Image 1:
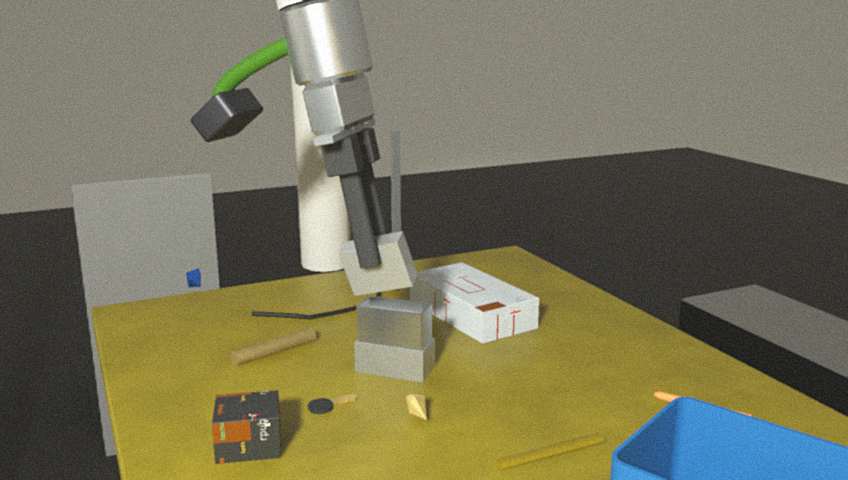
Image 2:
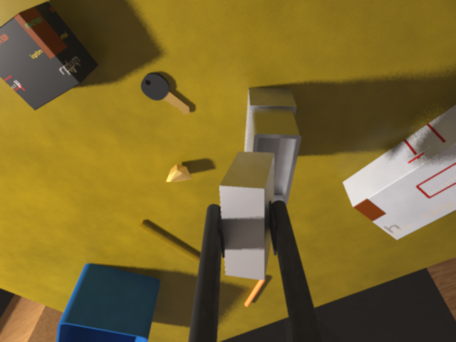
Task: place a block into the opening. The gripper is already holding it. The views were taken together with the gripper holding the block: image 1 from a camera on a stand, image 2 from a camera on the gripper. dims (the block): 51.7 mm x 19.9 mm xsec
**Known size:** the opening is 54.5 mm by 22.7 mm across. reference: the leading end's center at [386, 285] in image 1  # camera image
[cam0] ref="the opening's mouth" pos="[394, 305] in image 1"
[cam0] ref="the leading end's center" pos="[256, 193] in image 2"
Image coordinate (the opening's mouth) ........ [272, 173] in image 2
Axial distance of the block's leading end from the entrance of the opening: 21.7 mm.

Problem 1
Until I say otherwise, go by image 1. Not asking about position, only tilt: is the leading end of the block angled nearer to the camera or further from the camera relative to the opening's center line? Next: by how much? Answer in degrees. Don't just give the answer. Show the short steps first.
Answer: If it were straight, the block would be seen about 70° from end-on
It's seen about 64° from end-on
Its tail end leans 70 - 64 = 6° nearer to the camera, so its leading end points further from the camera
Answer: 6 degrees further

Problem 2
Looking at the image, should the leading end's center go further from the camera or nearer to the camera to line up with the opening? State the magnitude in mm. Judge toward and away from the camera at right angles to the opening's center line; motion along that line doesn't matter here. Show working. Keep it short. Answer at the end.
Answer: Image 1: leading end at [386, 285], opening at [394, 305]
Image 2: leading end at [256, 193], opening at [272, 173]
Let g be the gap along the axis, d the offset away from image 1's camera, and s the offset to the right in image 1
s ≈ -6.8 mm
In image 1 it looks 16.7 mm out along the axis: 0.93 g + 0.36 d = 16.7
In image 2 it looks -10.5 mm across the axis (right is positive): 0.99 d + 0.16 s = -10.5
Solving: g = 21.6 mm, d = -9.5 mm
Answer: 9.5 mm further

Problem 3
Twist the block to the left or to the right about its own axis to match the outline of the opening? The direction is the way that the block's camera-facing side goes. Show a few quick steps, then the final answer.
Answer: Across its leading end, its midline runs from [357, 289] to [414, 280]
Matched to the opening, that would run from [359, 288] to [414, 282]
So it's rolled about 6° to the right
Answer: left

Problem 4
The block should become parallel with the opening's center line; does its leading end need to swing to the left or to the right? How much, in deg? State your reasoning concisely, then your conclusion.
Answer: Leading end at [386, 285]
10 mm back along its center line: [382, 274]
If it were straight, that would be at [385, 273]
The difference has a component of 3.5 px to the left
At about 1.2 px/mm, that's 3.5 / 1.2 = 2.9 mm
Its tail end leans asin(2.9 / 10) = 17° that way, so its leading end points to the right
Answer: 17 degrees left

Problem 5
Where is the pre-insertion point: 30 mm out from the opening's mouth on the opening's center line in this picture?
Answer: [394, 271]

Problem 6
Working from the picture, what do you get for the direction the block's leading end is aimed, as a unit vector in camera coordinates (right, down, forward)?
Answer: [0.29, 0.87, 0.40]

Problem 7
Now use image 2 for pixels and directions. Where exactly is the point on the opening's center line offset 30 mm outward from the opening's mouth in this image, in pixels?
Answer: [277, 207]

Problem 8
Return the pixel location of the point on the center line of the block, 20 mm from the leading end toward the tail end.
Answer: [251, 211]

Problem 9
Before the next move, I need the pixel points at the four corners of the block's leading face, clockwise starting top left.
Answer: [238, 151], [274, 152], [273, 230], [241, 227]

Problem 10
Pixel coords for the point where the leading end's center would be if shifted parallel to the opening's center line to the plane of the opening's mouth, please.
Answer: [255, 169]

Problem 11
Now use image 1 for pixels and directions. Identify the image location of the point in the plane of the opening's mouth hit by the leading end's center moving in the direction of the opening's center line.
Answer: [386, 309]
